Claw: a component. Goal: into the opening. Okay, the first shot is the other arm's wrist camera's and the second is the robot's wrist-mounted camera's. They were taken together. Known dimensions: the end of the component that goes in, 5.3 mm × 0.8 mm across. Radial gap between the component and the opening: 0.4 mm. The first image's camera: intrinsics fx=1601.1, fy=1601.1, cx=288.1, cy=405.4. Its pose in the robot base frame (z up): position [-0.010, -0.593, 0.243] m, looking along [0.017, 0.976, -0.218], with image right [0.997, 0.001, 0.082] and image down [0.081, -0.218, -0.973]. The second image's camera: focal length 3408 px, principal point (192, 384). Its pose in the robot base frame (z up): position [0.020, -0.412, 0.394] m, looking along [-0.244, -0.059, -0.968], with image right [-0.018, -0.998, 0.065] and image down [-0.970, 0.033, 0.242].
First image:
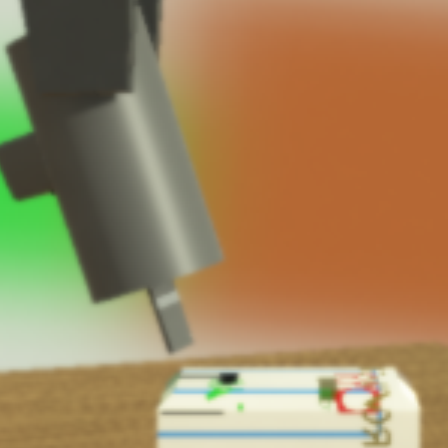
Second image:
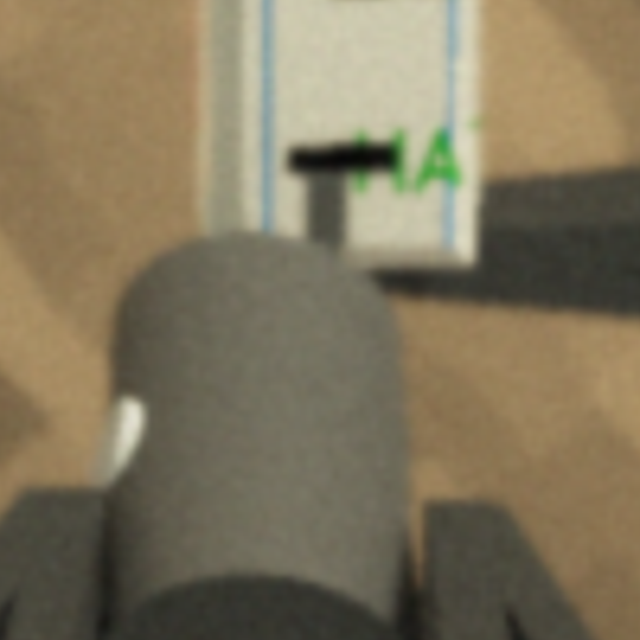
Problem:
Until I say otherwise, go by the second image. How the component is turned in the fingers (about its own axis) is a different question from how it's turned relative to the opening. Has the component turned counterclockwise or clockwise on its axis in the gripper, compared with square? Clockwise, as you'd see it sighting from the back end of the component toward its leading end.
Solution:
clockwise

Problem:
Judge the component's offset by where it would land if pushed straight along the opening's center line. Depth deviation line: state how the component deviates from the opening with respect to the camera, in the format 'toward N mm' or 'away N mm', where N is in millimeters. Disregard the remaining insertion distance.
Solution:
away 3 mm

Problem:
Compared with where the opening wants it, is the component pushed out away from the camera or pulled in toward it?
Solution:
Pushed out

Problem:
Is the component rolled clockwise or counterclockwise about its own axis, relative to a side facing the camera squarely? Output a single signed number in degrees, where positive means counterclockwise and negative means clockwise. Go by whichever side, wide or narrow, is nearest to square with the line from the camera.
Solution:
-21

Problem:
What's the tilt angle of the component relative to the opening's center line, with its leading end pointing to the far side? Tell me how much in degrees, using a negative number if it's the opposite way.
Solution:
-16

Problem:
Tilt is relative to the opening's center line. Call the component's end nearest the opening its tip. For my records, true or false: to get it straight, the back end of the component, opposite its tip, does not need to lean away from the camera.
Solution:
True

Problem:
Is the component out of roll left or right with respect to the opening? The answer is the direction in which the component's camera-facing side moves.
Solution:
right
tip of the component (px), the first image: (181, 348)
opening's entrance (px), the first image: (228, 378)
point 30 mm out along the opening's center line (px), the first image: (226, 80)
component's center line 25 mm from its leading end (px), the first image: (104, 120)
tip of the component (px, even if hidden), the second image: (256, 262)
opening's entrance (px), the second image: (343, 159)
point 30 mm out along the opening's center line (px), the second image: (407, 325)
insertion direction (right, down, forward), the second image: [-0.06, -0.32, 0.95]
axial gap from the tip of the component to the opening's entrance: 2 mm
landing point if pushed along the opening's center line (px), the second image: (253, 251)
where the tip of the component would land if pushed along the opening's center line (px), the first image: (182, 369)

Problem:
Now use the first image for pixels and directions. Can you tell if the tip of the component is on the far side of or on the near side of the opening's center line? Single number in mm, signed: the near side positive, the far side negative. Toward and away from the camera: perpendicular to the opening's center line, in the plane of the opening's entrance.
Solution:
-5

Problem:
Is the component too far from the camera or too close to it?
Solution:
Too far from the camera, by 5 mm.
